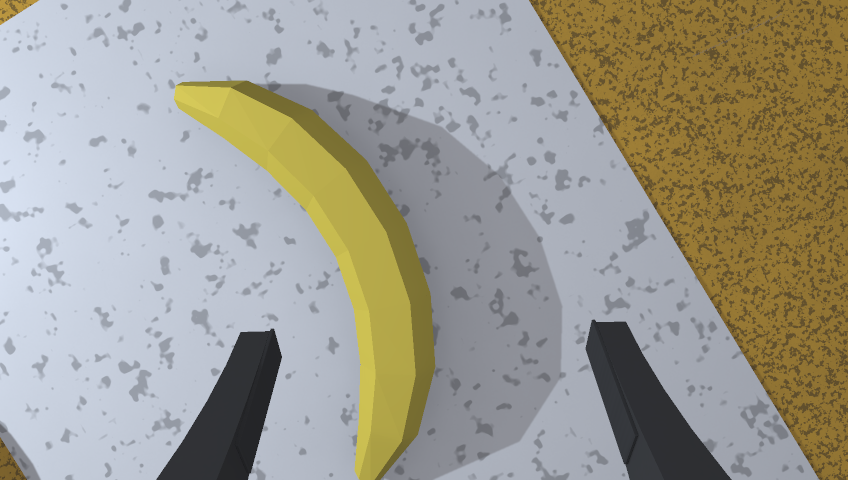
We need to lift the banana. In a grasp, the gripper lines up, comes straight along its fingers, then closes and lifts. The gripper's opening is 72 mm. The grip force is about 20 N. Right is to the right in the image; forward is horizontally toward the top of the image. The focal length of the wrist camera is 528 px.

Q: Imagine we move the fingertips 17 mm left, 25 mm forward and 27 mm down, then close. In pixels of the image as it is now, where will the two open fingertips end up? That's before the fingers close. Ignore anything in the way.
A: (245, 233) and (500, 225)

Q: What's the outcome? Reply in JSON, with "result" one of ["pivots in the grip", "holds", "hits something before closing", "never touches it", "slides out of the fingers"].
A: {"result": "never touches it"}
